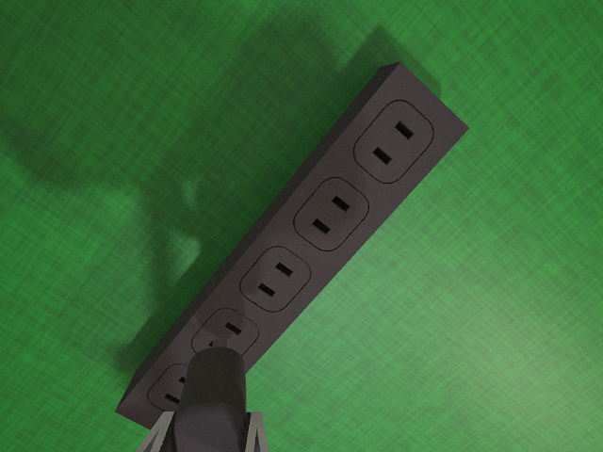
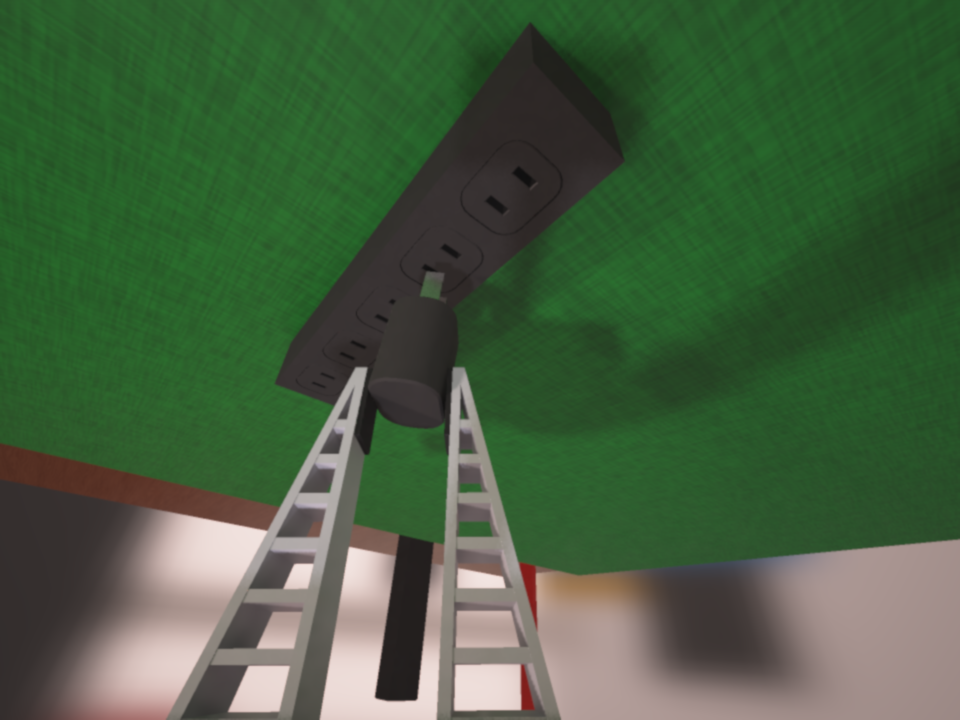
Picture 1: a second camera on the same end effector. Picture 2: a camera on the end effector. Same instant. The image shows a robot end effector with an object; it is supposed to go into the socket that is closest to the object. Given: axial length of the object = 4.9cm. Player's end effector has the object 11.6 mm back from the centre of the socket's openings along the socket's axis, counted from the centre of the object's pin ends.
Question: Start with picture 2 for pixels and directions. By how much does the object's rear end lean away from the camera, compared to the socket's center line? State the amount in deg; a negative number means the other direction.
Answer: 4
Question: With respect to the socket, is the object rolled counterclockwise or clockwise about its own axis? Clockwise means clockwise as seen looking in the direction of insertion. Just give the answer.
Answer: Counterclockwise
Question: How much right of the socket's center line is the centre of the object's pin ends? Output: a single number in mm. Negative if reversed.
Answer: -0.1
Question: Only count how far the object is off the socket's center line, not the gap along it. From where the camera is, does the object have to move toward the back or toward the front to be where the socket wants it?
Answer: front
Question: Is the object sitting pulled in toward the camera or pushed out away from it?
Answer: Pushed out away from the camera, 0.8 mm.
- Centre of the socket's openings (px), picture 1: (225, 338)
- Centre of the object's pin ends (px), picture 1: (221, 353)
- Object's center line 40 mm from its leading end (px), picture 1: (213, 424)
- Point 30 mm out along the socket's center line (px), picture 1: (214, 385)
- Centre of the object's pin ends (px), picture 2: (437, 285)
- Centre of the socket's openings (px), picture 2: (441, 262)
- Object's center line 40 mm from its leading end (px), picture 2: (414, 381)
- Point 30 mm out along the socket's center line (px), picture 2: (432, 322)
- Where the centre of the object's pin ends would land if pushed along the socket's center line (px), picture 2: (440, 264)
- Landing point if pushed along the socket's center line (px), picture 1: (225, 336)
